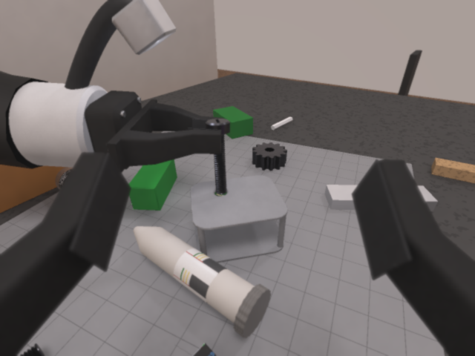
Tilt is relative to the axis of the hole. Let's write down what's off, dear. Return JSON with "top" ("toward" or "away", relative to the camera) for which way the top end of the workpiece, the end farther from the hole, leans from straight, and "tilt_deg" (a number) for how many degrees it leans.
{"top": "away", "tilt_deg": 7.7}
